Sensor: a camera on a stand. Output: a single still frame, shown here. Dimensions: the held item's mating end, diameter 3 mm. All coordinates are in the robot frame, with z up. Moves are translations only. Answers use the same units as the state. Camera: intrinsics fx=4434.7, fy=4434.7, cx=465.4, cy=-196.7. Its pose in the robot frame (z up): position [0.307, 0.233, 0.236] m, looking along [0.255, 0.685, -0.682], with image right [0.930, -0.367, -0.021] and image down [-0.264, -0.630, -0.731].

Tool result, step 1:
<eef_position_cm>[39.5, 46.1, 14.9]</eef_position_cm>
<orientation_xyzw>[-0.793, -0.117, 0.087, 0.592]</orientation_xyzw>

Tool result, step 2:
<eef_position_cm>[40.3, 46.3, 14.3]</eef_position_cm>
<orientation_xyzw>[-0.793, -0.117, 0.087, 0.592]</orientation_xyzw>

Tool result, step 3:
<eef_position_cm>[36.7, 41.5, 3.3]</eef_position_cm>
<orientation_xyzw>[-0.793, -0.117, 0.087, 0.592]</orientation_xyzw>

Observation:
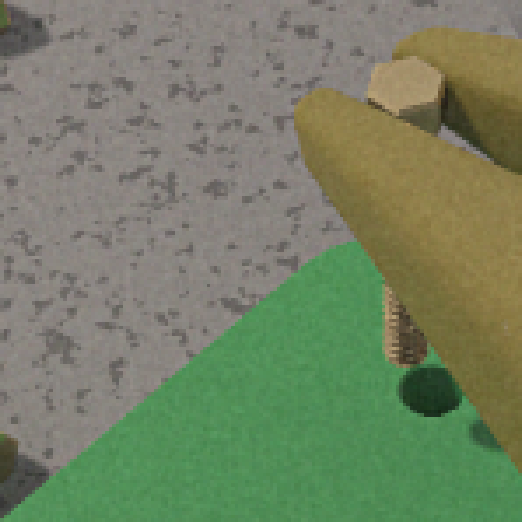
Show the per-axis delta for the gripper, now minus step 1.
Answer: [-2.8, -4.6, -11.6]
